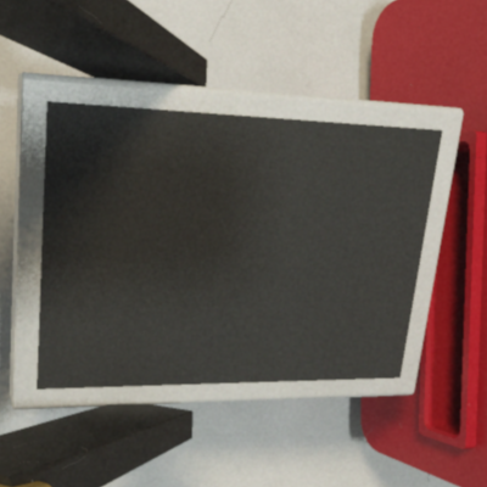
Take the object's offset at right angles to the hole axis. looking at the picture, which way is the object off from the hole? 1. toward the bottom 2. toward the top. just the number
2
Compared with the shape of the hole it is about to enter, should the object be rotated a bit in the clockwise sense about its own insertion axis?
No
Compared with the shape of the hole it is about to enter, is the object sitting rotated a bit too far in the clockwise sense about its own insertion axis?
Yes
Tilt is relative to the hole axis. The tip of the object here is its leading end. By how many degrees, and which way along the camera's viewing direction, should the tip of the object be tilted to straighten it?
3° away from the camera
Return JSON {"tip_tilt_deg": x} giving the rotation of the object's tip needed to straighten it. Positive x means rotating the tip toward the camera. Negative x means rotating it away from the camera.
{"tip_tilt_deg": -3}
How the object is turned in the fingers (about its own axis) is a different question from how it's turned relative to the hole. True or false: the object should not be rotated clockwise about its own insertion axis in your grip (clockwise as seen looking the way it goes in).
True
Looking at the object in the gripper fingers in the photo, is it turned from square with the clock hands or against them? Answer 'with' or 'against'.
with
